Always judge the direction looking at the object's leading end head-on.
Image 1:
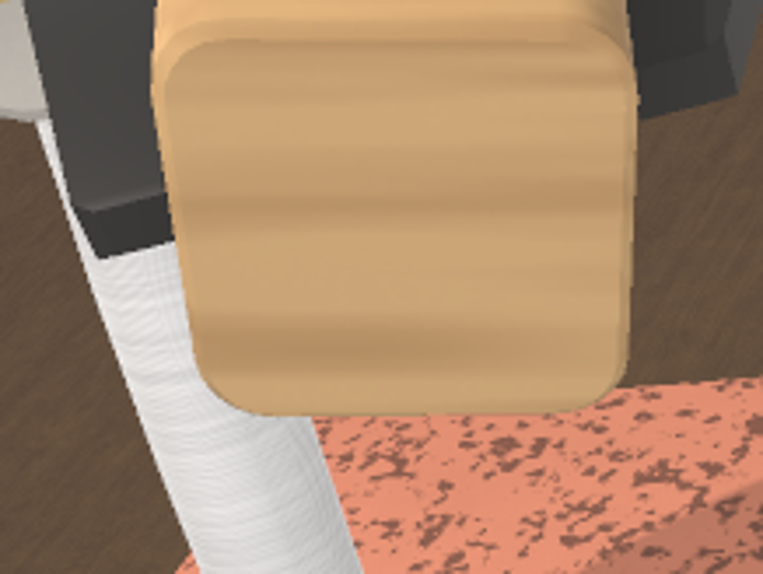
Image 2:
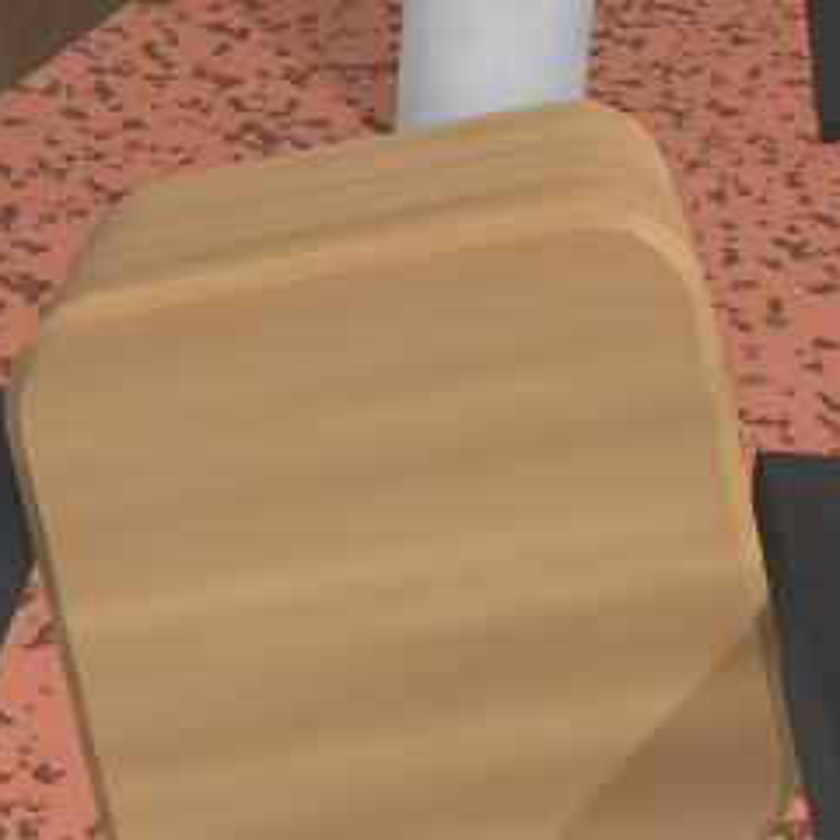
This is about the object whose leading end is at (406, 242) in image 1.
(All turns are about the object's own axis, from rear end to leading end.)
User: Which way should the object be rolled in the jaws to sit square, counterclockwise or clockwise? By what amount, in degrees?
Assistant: 16° counterclockwise
